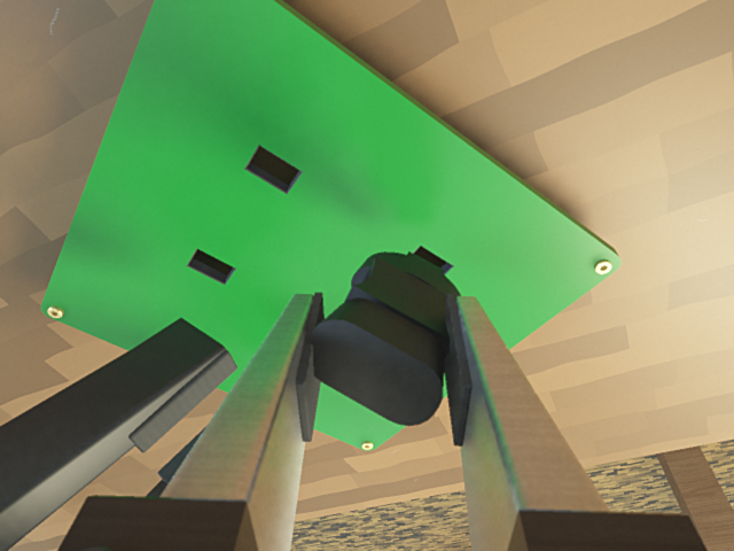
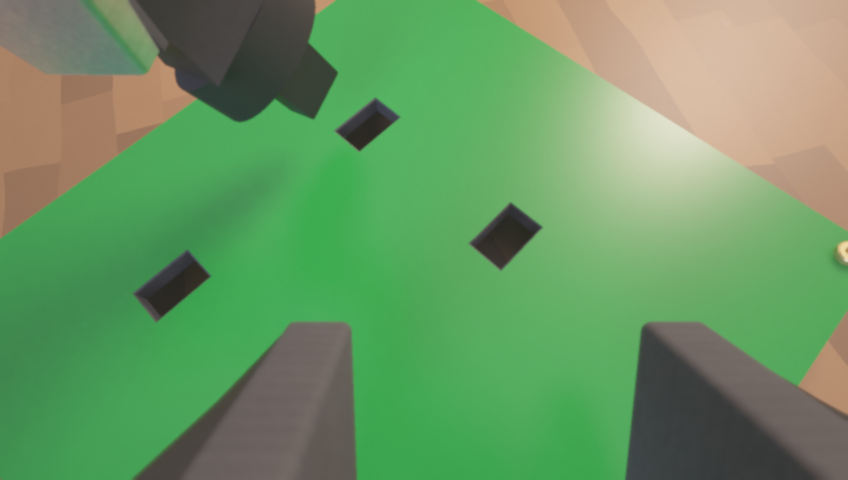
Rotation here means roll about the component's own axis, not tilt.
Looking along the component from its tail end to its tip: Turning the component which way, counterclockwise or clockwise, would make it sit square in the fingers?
Counterclockwise
